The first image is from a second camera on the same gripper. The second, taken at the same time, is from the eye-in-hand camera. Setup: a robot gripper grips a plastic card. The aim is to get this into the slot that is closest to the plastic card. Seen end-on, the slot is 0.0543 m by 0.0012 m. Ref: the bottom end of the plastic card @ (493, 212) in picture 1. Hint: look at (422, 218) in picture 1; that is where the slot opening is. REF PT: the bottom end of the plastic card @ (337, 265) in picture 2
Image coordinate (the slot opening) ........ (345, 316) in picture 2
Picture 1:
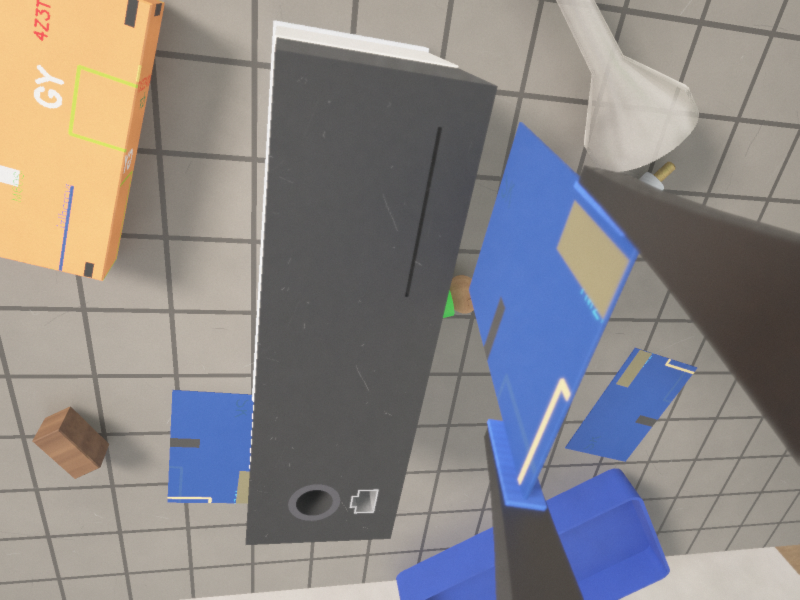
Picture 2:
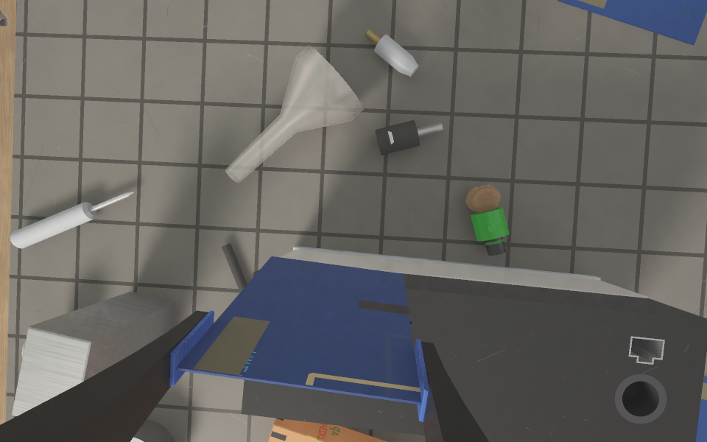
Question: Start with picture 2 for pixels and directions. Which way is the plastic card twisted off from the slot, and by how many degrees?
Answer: Clockwise, 2°
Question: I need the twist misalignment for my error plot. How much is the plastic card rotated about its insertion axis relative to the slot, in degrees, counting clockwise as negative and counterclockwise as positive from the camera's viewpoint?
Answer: -2°
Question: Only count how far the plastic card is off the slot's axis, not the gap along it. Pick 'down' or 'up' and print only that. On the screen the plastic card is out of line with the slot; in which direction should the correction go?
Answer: down
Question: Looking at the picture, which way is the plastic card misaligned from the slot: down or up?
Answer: Up
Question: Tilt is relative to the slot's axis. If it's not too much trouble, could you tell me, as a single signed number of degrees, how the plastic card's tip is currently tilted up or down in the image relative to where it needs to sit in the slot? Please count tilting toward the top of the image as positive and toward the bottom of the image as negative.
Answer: +10°
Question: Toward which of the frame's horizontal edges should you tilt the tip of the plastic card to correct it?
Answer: Toward the bottom edge
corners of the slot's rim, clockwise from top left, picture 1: (437, 130), (441, 131), (409, 294), (405, 293)
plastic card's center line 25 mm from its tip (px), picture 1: (508, 244)
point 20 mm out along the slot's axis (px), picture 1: (438, 244)
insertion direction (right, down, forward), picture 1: [-0.18, -0.48, 0.86]
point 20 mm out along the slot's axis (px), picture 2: (341, 329)
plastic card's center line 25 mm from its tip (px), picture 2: (330, 287)
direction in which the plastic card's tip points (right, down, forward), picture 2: [0.05, -0.20, 0.98]
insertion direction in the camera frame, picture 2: [0.05, -0.03, 1.00]
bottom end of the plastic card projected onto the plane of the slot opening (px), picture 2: (337, 264)
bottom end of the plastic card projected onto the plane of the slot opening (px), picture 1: (490, 208)
